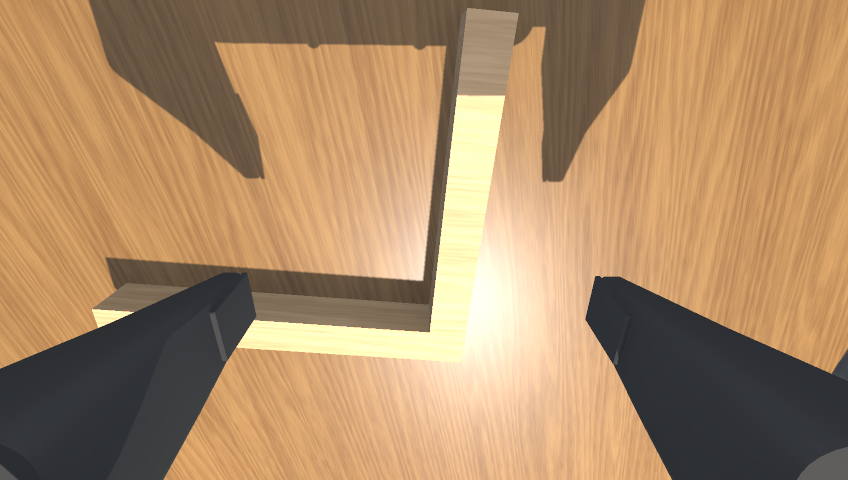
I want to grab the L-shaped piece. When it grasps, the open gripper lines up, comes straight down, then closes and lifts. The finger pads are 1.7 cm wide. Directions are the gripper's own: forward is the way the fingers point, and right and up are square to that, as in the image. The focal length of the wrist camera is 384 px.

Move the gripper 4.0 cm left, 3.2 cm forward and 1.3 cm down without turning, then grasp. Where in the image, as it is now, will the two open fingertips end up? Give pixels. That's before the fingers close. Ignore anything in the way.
(193, 277) and (457, 280)

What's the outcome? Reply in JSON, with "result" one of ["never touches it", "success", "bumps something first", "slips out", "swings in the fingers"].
{"result": "bumps something first"}

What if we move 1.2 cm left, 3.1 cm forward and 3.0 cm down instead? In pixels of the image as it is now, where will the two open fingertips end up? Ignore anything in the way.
(265, 313) and (518, 316)

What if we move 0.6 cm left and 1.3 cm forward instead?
(250, 273) and (558, 276)

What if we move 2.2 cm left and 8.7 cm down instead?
(237, 469) and (497, 470)
